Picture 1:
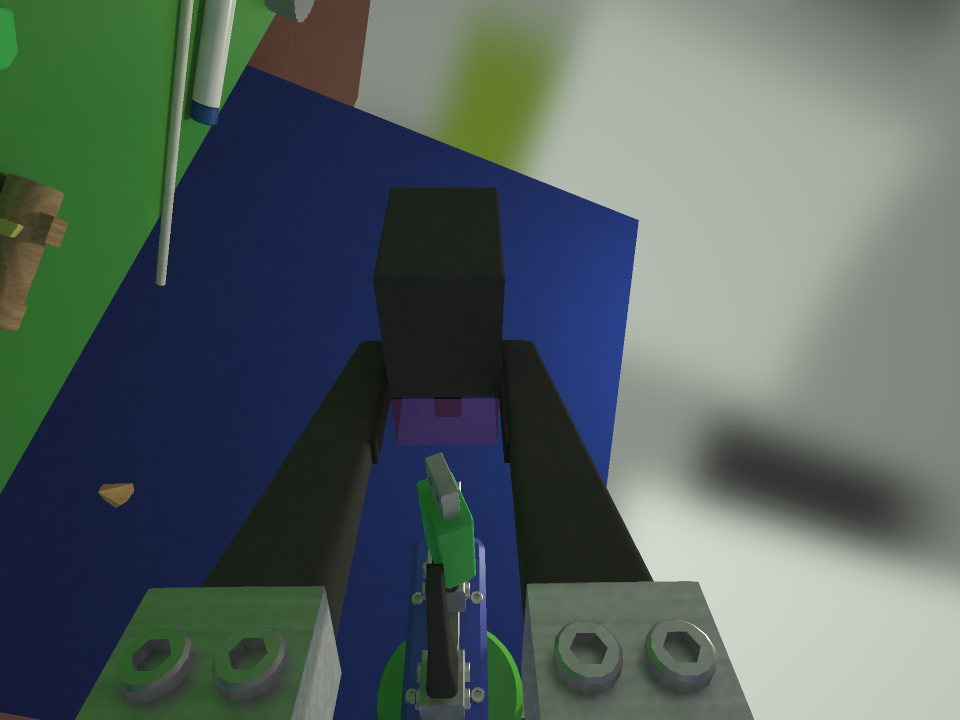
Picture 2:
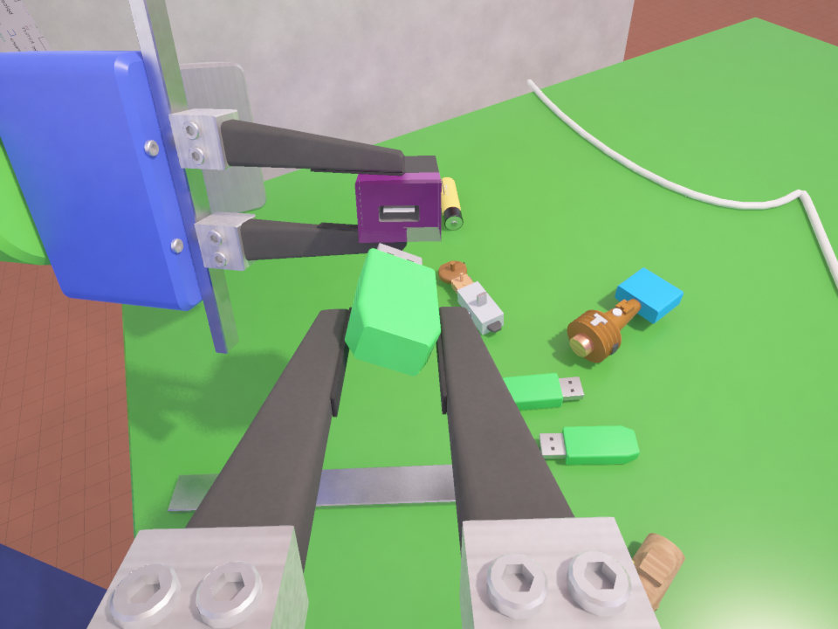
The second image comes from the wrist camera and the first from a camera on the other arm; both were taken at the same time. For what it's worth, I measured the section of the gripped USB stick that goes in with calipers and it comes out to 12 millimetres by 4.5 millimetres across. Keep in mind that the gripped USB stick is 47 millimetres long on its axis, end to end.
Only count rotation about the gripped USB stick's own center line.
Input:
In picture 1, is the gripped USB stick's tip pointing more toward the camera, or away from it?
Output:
Toward
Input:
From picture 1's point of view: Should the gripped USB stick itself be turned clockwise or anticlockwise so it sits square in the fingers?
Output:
Clockwise
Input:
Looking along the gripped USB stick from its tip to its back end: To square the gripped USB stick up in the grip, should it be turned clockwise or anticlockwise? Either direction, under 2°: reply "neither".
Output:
Clockwise
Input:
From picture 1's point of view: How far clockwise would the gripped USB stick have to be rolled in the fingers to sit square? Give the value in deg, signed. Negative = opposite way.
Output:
21
